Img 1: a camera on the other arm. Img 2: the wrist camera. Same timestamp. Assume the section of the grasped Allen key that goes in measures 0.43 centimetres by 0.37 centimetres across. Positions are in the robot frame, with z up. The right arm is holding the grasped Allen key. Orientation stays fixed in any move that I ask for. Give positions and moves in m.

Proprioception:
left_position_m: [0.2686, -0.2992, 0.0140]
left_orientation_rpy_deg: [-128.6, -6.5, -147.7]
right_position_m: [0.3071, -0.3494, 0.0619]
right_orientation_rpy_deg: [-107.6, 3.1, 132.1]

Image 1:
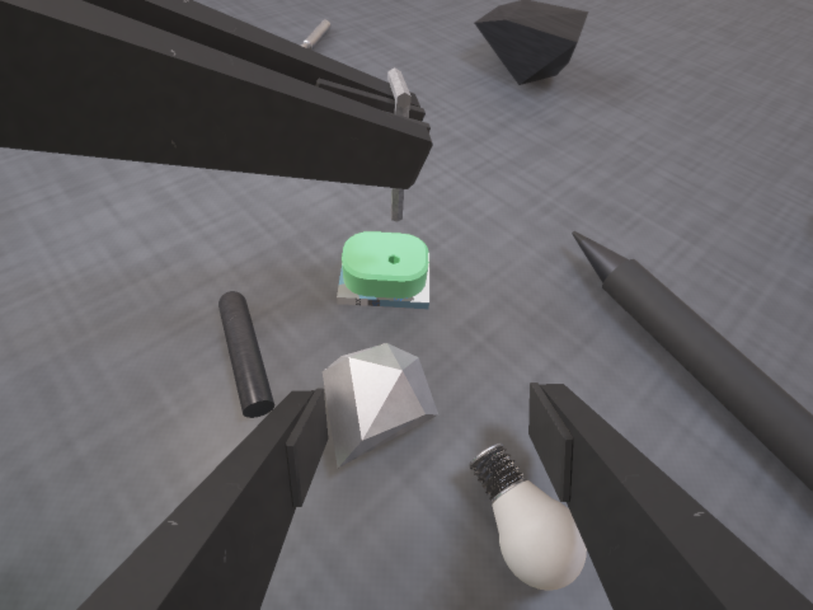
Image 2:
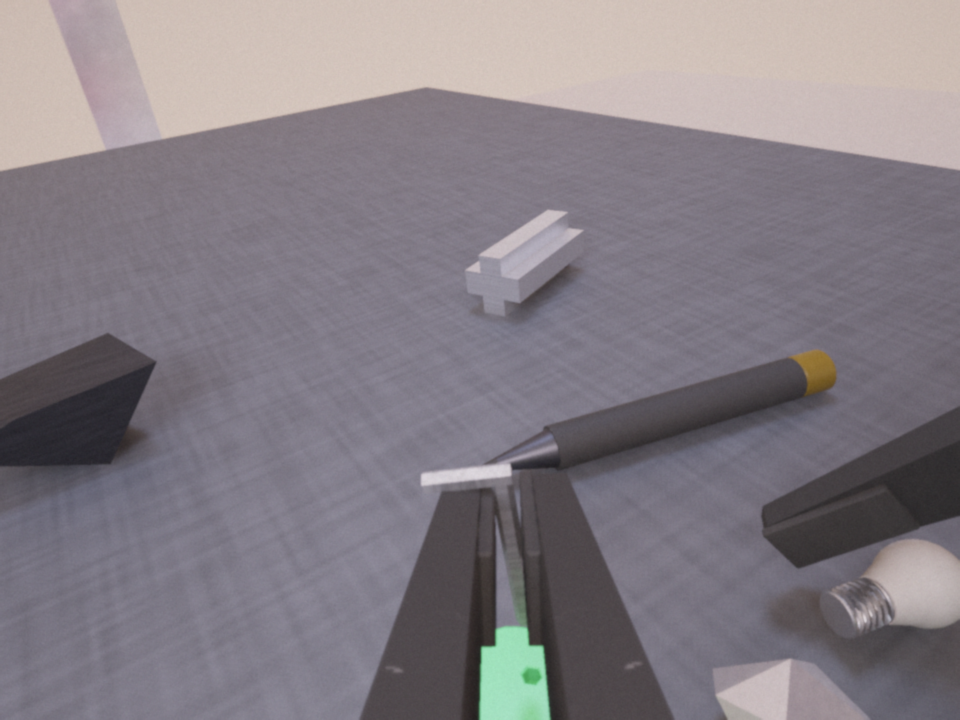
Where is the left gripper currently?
[0.2686, -0.2992, 0.0140]
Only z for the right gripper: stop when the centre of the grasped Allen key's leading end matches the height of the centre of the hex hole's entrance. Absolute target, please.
[0.3071, -0.3494, 0.0423]
